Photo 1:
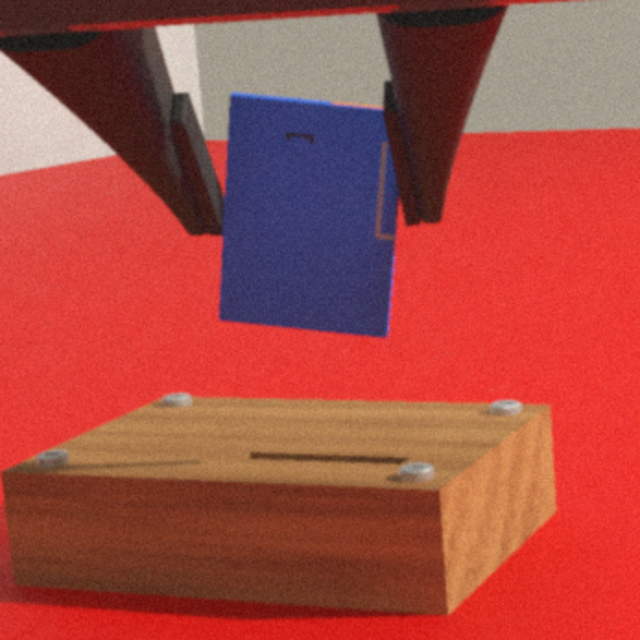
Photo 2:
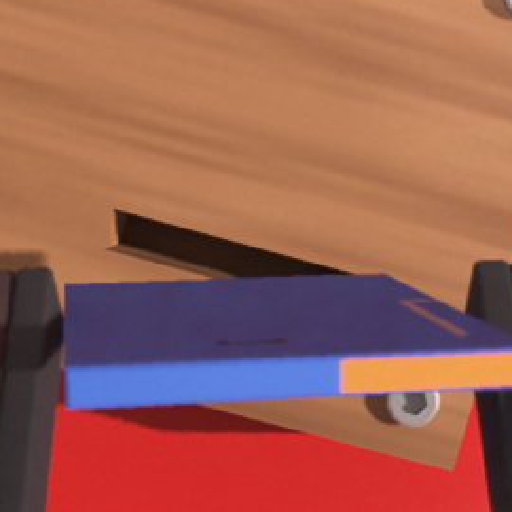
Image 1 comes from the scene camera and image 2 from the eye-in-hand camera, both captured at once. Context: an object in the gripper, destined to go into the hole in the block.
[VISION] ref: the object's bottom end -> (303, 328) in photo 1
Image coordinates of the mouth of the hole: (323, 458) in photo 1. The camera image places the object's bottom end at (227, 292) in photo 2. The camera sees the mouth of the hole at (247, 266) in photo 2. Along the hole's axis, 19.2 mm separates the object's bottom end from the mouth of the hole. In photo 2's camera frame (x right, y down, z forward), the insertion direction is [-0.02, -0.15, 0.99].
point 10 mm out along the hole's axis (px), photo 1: (317, 390)
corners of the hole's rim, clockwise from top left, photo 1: (238, 458), (249, 451), (410, 457), (400, 464)
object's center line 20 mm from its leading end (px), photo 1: (312, 188)
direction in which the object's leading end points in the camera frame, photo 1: [-0.09, 0.96, 0.28]
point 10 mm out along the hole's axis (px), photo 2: (245, 273)
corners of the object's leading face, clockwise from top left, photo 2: (64, 283), (383, 273), (383, 300), (65, 311)
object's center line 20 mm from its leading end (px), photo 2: (269, 337)
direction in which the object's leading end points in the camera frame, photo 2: [-0.17, -0.20, 0.96]
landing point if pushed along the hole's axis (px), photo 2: (234, 274)
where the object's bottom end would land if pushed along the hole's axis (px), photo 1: (314, 459)
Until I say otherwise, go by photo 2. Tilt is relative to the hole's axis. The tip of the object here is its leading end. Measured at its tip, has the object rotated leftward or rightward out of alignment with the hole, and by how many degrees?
Leftward, 9°
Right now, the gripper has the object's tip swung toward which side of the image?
Left
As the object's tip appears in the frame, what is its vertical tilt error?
Tip tilted up
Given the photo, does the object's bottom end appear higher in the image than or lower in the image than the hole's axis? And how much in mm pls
1 mm lower
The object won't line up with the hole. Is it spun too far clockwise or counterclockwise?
It's spun 16° too far counterclockwise.
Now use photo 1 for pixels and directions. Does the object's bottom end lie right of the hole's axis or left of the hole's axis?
left
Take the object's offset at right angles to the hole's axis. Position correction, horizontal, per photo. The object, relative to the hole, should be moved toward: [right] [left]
Right
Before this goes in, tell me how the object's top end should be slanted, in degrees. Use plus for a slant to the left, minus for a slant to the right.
+8°
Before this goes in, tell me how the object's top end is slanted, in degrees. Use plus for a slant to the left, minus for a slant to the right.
-8°
